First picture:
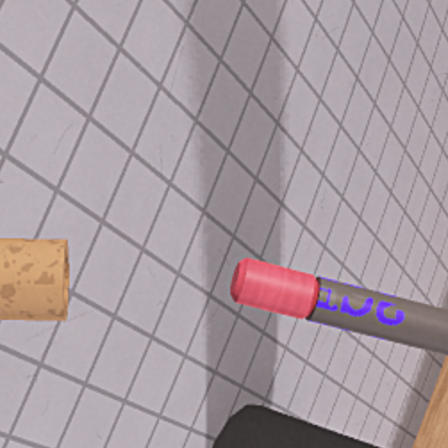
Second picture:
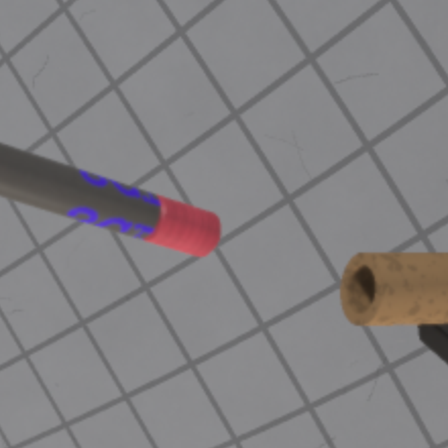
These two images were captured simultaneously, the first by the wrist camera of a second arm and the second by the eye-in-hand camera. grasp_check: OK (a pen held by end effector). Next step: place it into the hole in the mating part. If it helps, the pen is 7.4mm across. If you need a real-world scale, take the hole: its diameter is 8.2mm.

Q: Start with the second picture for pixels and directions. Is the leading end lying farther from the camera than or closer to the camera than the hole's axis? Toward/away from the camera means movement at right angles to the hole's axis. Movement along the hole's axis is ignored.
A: farther

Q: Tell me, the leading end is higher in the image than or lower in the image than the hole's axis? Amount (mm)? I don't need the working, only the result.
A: higher, 8 mm

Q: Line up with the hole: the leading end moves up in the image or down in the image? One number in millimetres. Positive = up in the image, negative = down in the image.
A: -8

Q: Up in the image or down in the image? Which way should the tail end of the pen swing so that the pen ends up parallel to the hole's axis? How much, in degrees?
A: down, 11°

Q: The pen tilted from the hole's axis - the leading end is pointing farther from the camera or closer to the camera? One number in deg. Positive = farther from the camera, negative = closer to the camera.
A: 9

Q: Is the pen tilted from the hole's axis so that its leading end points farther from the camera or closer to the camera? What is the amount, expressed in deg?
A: farther, 9°
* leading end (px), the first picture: (234, 278)
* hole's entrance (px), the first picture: (66, 280)
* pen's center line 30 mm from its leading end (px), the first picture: (406, 322)
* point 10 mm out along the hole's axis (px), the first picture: (134, 280)
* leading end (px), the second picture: (210, 236)
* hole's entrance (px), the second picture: (361, 289)
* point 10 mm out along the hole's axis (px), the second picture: (312, 289)
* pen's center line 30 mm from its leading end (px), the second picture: (57, 187)
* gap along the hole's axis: 26 mm
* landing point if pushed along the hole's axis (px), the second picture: (340, 240)
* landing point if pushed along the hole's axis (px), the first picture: (71, 277)
